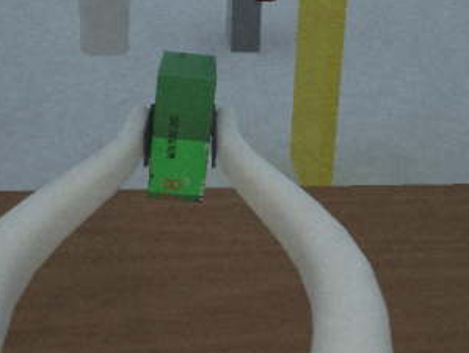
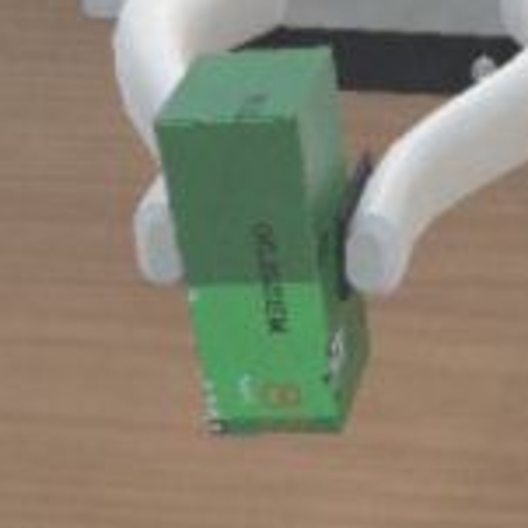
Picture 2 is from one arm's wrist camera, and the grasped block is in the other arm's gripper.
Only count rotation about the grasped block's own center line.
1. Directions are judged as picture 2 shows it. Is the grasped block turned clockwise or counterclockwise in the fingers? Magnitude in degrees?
Counterclockwise, 5°
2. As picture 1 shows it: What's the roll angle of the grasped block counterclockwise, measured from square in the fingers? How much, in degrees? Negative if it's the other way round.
-5
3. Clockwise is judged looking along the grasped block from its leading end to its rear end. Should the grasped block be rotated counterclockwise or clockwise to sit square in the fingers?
Clockwise
